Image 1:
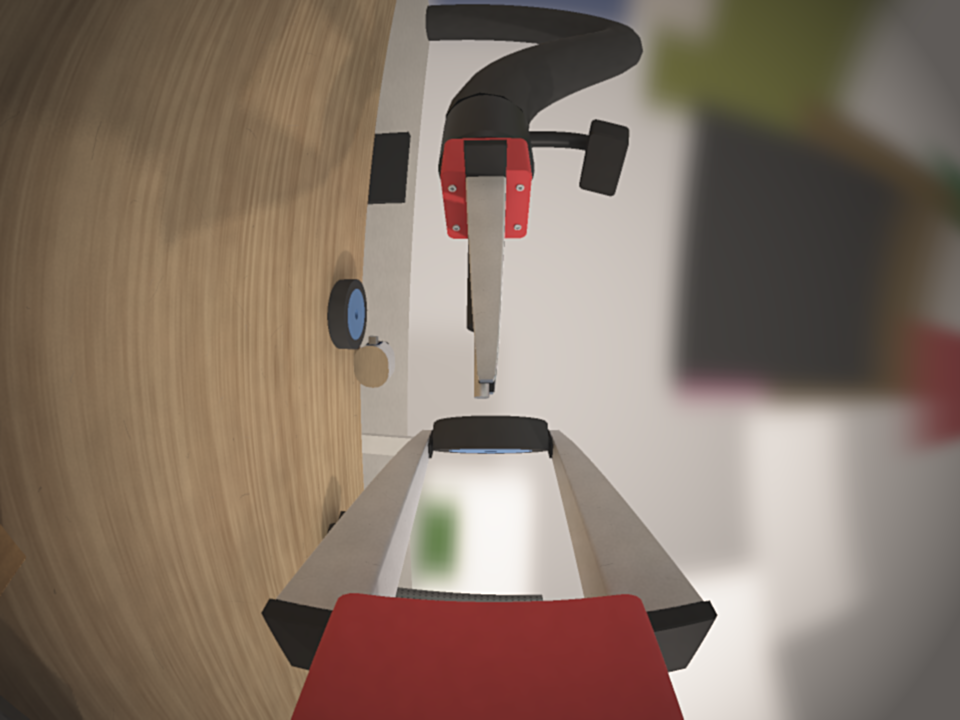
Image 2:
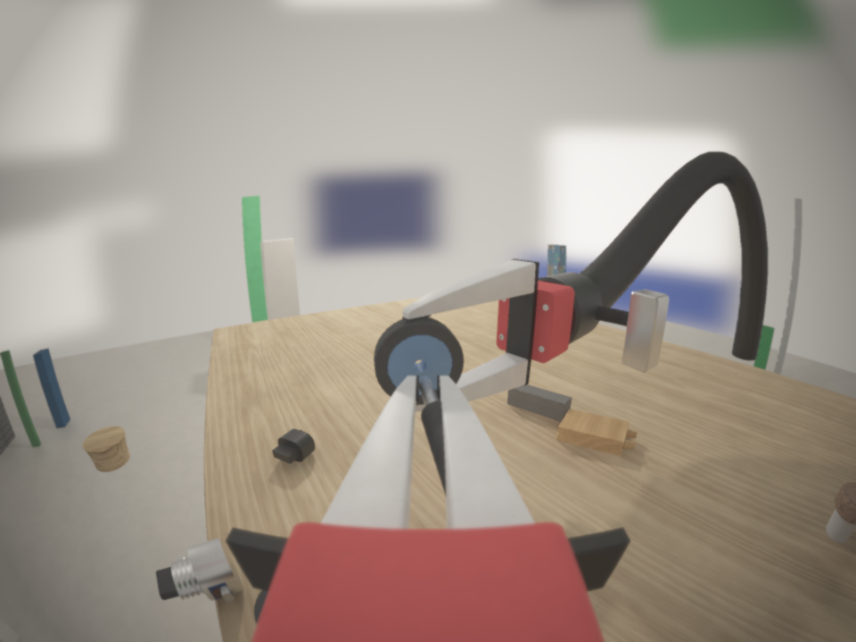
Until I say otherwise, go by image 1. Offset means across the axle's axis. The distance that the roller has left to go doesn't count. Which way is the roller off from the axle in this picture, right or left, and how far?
Right, 4 mm
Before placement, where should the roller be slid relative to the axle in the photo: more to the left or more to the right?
It should be slid more to the left.
